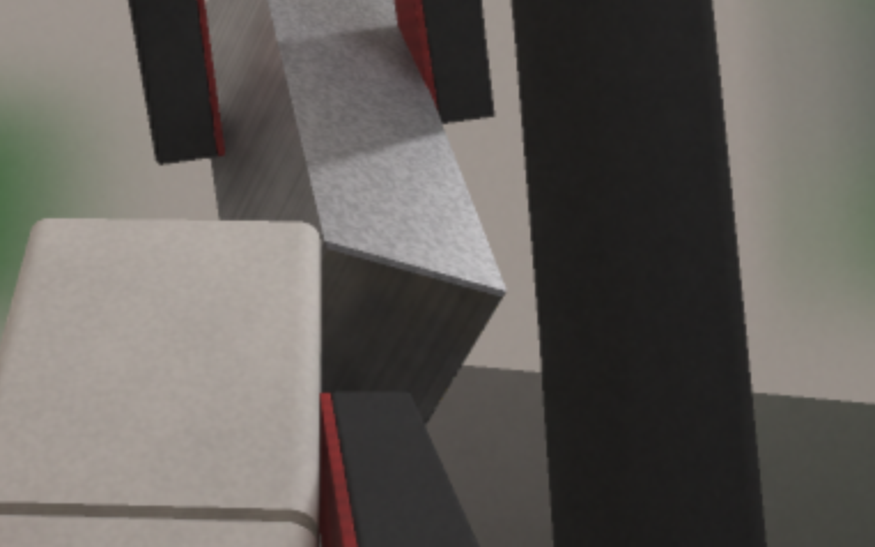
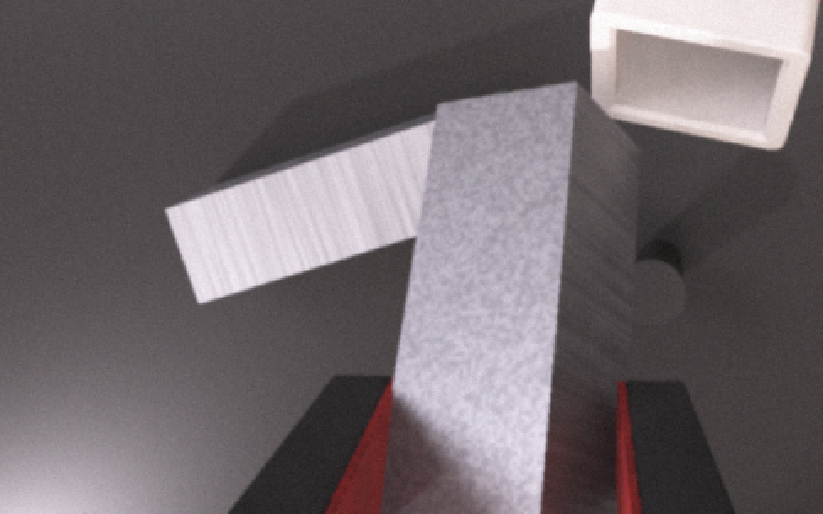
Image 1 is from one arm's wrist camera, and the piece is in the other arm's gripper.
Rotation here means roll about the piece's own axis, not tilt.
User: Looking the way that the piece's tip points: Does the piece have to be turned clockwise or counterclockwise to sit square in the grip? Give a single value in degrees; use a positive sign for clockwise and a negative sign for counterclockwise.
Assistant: 26
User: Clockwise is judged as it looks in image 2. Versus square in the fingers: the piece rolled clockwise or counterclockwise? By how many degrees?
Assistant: Counterclockwise, 26°
